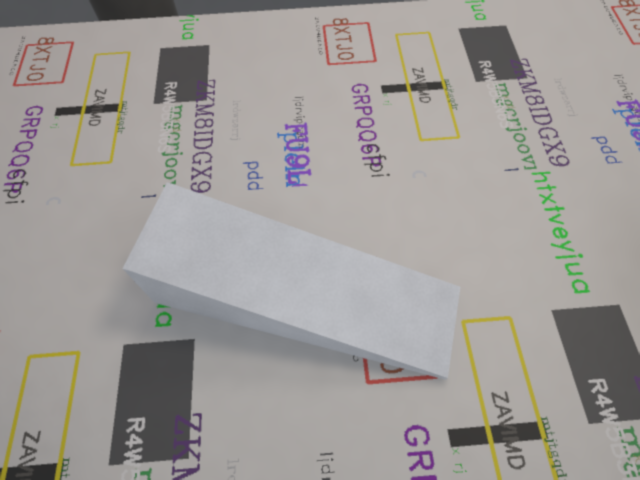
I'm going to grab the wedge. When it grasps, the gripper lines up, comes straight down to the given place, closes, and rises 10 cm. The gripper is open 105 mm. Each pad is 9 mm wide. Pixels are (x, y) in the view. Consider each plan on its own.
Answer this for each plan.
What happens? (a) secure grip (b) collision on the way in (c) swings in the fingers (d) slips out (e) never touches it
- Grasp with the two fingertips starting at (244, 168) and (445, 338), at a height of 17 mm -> d
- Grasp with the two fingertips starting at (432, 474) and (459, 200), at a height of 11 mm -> e
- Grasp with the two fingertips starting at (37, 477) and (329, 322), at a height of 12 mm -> b
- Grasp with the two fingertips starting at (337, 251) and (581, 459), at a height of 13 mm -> b
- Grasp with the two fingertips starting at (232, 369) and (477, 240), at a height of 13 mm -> d
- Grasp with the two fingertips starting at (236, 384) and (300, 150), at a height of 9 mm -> a
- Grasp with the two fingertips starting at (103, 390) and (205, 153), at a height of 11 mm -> a
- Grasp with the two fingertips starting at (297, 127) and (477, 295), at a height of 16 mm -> e
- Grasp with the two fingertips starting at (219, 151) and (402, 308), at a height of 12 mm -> d
